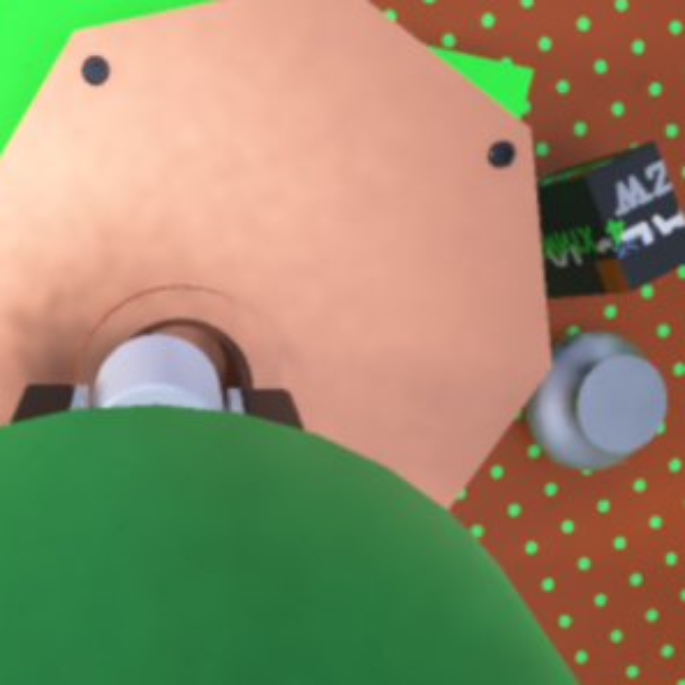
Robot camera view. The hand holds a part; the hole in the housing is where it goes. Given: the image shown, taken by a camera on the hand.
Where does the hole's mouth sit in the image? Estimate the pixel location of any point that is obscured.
(179, 393)
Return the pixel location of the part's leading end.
(157, 395)
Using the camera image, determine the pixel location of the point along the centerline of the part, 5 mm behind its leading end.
(157, 403)
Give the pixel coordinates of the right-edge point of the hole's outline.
(244, 392)
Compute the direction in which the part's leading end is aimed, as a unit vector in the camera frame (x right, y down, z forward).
[0.02, -0.36, 0.93]
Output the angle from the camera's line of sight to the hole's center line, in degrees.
16 degrees
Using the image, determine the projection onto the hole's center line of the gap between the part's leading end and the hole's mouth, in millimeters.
3.4 mm
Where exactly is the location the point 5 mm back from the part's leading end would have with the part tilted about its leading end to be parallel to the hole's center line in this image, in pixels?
(161, 401)
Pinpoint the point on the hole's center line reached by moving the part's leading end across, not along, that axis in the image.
(181, 397)
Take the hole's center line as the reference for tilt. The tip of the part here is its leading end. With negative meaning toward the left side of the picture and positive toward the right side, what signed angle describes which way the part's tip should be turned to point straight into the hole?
-8°
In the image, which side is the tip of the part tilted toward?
Right
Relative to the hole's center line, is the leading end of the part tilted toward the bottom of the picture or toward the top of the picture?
up
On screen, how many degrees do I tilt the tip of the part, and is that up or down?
6°, down
